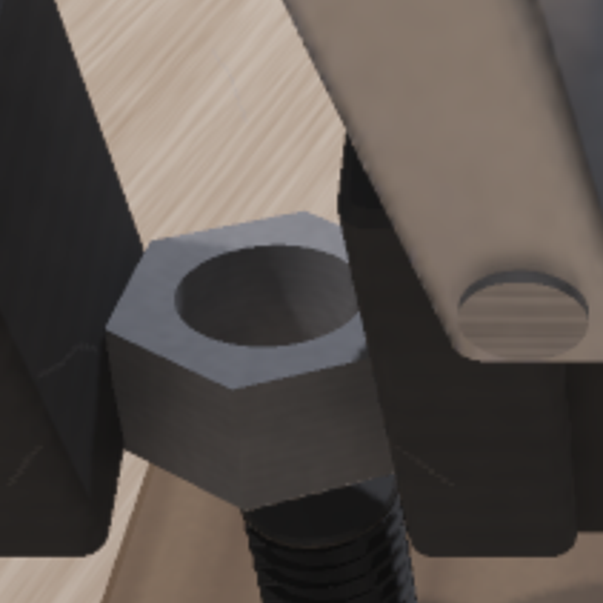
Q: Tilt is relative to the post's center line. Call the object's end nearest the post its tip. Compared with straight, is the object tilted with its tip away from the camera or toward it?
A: It's tilted with its tip toward the camera.

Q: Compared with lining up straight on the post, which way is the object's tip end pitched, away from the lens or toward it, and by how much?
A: Toward the lens, 7°

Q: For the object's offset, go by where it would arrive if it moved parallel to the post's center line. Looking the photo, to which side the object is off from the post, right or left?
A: Left

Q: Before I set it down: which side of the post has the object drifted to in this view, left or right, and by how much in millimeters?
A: Left, 1.1 millimeters

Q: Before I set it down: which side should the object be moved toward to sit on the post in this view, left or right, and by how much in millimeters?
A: Right, 1.1 millimeters

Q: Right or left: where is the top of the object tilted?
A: right
